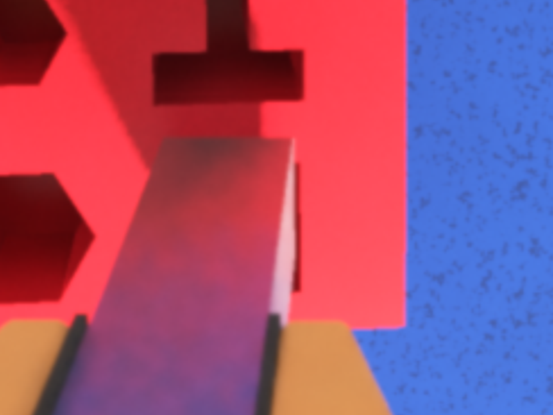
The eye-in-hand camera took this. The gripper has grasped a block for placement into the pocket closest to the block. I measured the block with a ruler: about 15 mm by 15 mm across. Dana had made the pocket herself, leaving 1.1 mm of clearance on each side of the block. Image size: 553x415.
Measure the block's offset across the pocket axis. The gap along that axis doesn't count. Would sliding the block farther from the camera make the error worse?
No

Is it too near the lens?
Yes

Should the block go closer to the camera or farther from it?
Farther

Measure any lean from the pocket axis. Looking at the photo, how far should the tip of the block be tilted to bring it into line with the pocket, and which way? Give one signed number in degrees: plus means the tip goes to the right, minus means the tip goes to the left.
-7.2°

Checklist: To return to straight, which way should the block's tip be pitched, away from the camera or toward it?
The tip should be pitched 3.6° away from the camera.

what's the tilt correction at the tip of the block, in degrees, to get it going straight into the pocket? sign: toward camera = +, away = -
-3.6°
